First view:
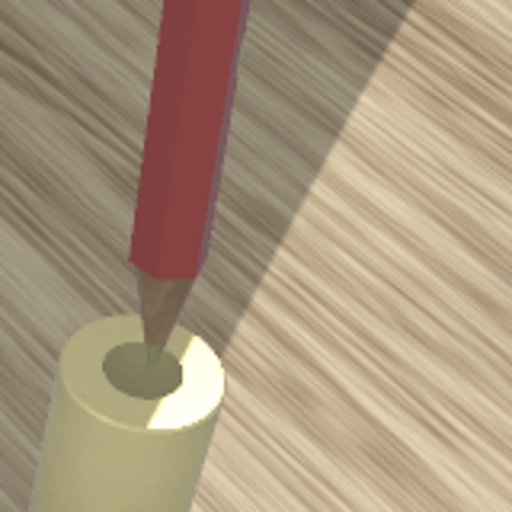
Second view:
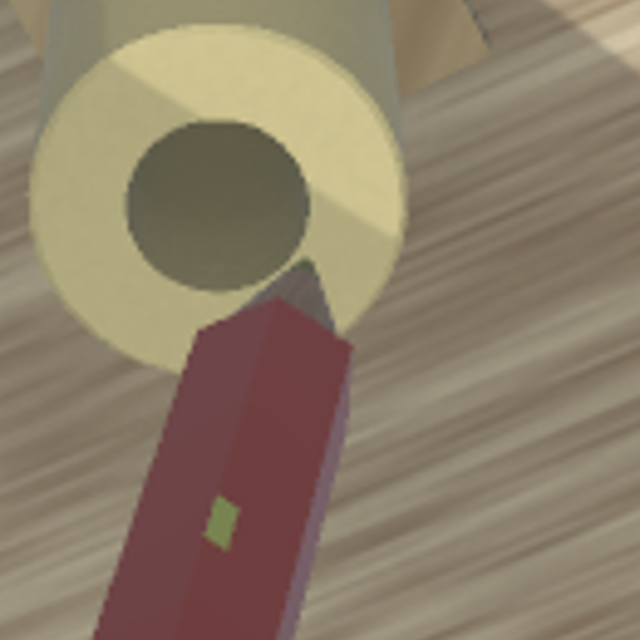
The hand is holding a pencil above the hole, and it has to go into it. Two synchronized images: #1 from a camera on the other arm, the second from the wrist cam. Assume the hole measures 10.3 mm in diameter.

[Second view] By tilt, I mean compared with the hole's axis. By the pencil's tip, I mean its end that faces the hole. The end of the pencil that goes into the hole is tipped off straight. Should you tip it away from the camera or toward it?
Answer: away
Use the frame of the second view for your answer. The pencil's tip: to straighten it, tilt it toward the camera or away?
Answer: Away, by 2°.
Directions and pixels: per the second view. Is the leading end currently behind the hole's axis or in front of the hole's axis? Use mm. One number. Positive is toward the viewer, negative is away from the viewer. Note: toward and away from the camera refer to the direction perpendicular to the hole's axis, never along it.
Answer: -1.4
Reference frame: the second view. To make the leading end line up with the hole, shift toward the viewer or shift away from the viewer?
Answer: Toward
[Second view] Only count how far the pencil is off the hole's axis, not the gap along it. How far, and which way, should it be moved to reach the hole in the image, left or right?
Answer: 4.8 mm left
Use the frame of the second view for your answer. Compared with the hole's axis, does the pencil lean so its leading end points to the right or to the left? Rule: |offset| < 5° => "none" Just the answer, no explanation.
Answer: Right
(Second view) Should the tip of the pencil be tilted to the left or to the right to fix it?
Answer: The tip should be tilted to the left.
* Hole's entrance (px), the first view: (143, 370)
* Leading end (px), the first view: (152, 364)
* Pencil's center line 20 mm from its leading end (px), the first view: (173, 224)
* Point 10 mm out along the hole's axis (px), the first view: (158, 311)
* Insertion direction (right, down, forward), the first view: [-0.07, 0.67, 0.74]
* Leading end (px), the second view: (305, 266)
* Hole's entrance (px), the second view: (217, 206)
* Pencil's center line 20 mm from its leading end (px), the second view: (261, 416)
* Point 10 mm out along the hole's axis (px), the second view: (216, 270)
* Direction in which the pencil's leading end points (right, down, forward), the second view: [0.17, -0.37, 0.91]
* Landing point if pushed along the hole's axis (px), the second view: (304, 227)
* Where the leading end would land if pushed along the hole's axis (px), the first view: (143, 398)
